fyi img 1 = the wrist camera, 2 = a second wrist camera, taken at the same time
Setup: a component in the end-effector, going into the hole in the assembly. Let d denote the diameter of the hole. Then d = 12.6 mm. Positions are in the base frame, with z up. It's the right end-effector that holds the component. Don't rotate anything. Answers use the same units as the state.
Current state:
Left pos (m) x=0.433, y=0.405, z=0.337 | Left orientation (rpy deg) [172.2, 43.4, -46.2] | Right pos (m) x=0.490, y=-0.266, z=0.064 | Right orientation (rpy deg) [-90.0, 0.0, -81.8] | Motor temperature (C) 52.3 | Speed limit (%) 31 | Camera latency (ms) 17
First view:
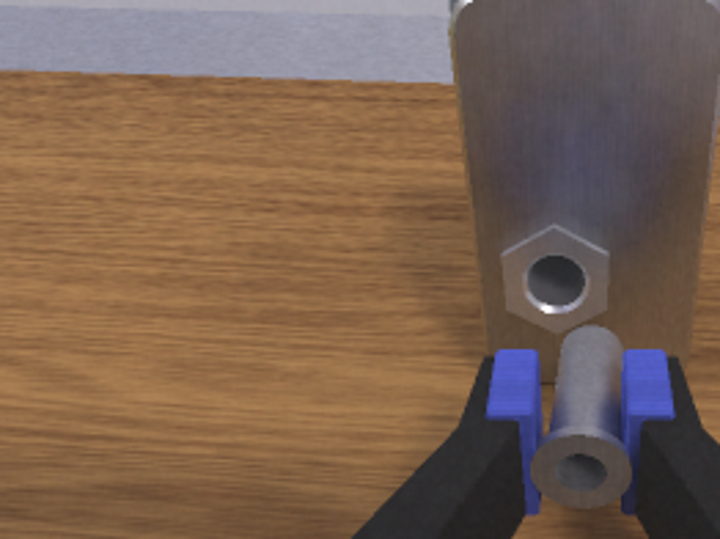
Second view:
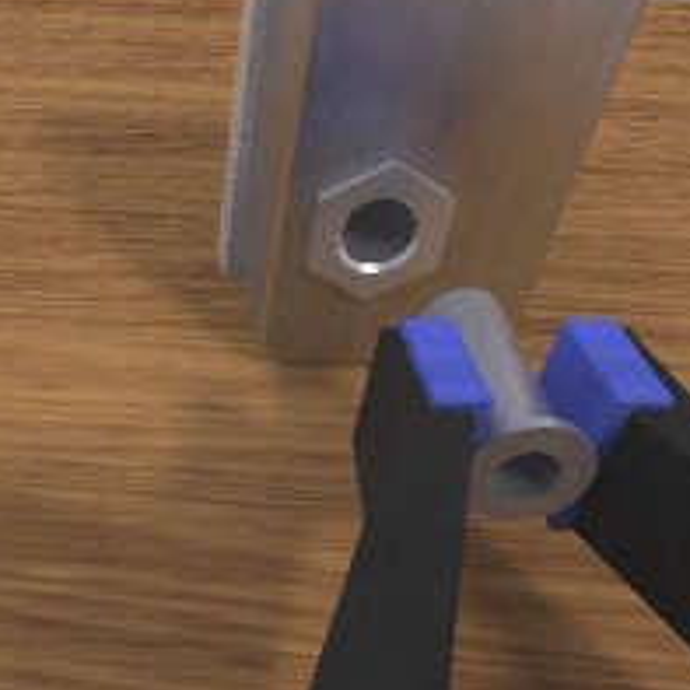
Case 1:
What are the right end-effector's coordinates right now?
x=0.490, y=-0.266, z=0.064

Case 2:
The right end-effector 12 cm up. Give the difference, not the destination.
x=0.000, y=0.000, z=0.120

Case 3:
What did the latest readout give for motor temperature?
52.3 C
